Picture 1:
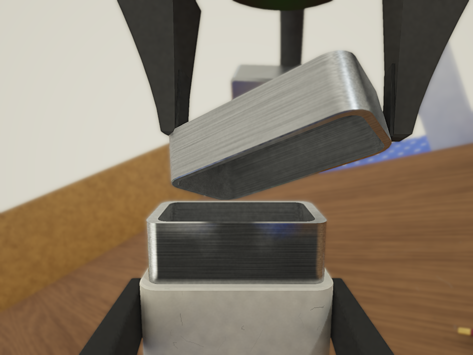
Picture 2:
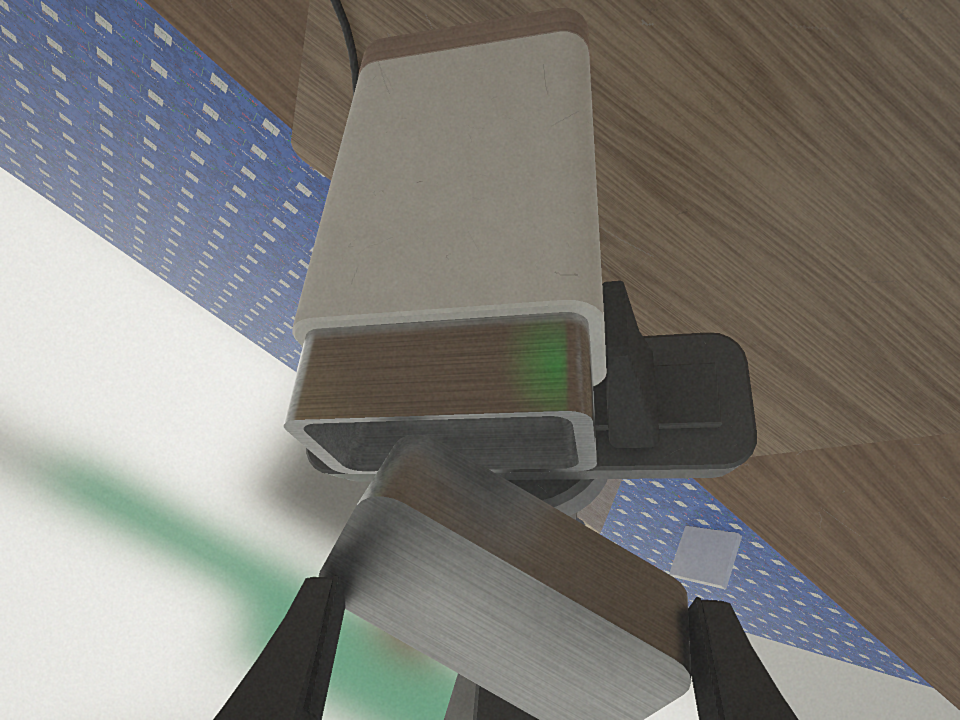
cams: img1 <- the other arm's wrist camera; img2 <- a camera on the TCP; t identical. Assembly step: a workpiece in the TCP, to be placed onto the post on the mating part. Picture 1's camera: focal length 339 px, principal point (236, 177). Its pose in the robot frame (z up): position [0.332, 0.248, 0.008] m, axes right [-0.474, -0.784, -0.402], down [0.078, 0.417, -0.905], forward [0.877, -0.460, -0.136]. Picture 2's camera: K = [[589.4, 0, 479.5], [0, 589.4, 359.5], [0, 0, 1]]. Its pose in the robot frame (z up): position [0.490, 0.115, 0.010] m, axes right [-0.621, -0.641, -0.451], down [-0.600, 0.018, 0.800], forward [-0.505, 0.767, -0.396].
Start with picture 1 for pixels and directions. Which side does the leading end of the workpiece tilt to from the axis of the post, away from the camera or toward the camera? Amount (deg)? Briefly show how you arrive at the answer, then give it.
If it were straight, the workpiece would be seen about 82° from end-on
It's seen about 111° from end-on
Its rear end leans 111 - 82 = 29° away from the camera, so its leading end points toward the camera
So: toward, 29°

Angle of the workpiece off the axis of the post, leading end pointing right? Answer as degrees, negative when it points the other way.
8

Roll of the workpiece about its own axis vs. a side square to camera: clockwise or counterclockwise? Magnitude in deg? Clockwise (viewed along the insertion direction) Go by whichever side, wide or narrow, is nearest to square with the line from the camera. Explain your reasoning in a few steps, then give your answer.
Across its leading end, its midline runs from (198, 194) to (383, 129)
Square to the camera, that would run from (176, 183) to (383, 149)
So it's rolled about 26° clockwise
So: clockwise, 26°

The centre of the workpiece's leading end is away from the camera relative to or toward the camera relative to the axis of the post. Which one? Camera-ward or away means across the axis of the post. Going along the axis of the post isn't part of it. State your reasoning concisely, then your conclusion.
Picture 1: leading end at (276, 167), post at (236, 210)
Picture 2: leading end at (513, 556), post at (444, 447)
Let g be the gap along the axis, d the offset away from picture 1's camera, and s the offset to the right in picture 1
s ≈ 11.8 mm
In picture 1 it looks 12.2 mm out along the axis: 0.96 g + 0.26 d - 0.01 s = 12.2
In picture 2 it looks 18.6 mm out along the axis: 0.93 g - 0.36 d - 0.09 s = 18.6
Solving: g = 16.3 mm, d = -12.6 mm
So: toward

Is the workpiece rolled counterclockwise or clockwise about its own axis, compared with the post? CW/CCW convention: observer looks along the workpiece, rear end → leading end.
clockwise

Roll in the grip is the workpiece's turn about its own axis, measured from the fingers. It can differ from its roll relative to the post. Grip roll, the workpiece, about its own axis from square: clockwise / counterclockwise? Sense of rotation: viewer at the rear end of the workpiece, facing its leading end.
clockwise

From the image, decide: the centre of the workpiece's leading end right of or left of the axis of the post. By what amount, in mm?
right, 11.8 mm

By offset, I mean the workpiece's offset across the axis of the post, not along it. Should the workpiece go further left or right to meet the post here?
left

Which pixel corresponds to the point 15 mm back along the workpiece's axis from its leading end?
(268, 120)

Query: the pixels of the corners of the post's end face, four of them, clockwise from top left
(162, 201), (310, 201), (330, 223), (142, 223)

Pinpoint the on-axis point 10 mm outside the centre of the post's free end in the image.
(236, 180)

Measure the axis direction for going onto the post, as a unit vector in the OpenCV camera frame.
[0.00, 0.99, 0.17]

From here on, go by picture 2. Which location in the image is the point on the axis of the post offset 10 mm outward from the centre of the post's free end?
(439, 501)

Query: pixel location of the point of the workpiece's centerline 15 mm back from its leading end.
(493, 626)

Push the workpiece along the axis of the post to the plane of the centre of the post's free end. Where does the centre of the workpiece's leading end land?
(516, 471)

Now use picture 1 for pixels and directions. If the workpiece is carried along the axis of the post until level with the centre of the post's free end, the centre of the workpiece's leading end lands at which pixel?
(275, 222)
